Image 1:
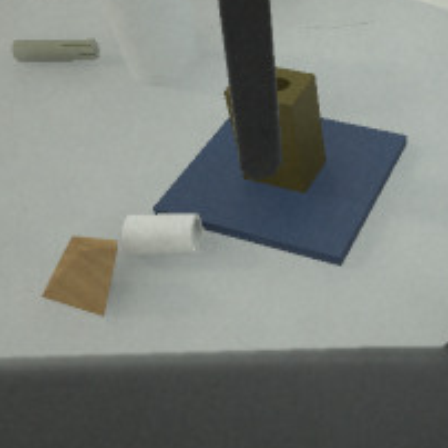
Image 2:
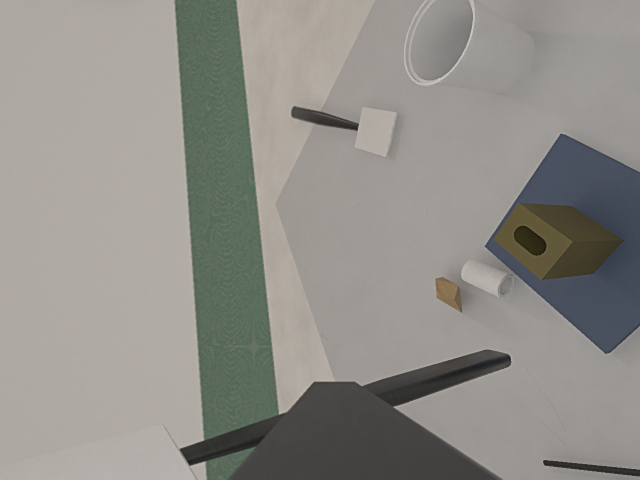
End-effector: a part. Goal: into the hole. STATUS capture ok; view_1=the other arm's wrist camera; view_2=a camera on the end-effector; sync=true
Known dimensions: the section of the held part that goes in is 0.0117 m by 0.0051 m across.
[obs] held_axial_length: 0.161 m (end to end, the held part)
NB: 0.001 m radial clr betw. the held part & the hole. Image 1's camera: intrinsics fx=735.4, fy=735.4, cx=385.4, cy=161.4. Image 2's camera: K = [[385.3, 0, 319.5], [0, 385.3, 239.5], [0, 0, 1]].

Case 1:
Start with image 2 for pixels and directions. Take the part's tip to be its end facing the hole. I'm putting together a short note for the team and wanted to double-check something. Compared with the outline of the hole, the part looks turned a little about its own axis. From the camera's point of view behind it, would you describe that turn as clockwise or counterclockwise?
Counterclockwise
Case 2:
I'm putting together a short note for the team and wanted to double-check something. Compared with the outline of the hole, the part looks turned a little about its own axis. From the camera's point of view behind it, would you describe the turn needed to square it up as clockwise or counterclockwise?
Clockwise
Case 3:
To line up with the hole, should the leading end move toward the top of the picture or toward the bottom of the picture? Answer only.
up
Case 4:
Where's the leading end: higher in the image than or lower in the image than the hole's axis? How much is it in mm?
41 mm lower
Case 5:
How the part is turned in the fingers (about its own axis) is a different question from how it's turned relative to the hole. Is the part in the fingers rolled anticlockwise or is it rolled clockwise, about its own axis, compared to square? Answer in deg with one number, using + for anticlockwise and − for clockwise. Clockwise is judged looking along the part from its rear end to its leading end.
0
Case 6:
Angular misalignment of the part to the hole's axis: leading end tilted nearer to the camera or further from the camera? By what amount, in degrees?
4° further
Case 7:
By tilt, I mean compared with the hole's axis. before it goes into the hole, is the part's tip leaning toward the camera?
no
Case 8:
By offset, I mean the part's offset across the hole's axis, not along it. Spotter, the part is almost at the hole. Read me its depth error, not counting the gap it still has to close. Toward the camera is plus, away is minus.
-22 mm
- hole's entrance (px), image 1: (269, 82)
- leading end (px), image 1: (262, 174)
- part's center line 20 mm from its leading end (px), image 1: (256, 114)
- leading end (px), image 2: (502, 356)
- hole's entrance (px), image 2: (529, 240)
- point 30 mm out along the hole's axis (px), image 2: (476, 241)
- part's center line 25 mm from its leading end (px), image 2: (463, 368)
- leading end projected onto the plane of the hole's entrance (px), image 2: (505, 355)
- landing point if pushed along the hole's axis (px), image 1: (263, 180)
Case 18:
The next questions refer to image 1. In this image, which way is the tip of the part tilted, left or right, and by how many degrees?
Left, 4 degrees
